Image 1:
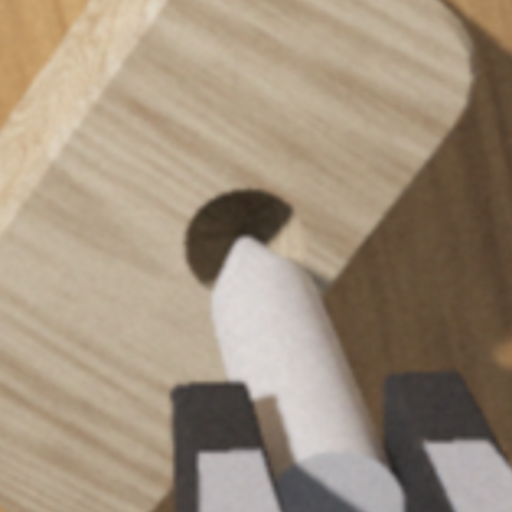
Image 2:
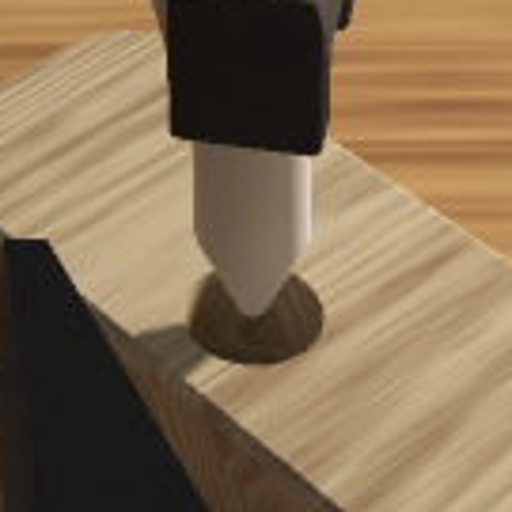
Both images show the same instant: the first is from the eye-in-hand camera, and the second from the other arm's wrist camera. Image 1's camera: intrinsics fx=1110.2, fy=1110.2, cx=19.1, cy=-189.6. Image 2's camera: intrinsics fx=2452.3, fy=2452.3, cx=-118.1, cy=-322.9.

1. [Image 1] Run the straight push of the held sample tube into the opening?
Yes. It's lined up and straight, so slide it straight in.
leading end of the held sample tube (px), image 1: x=246, y=249
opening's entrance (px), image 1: x=244, y=244
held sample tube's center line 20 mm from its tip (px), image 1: x=285, y=367
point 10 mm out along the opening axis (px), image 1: x=262, y=297
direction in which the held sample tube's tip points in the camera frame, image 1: [0.01, -0.19, 0.98]
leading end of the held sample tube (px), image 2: x=252, y=305
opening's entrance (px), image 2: x=252, y=313
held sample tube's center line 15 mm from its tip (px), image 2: x=252, y=194
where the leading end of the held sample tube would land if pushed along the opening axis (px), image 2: x=252, y=313
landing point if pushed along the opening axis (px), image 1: x=244, y=244
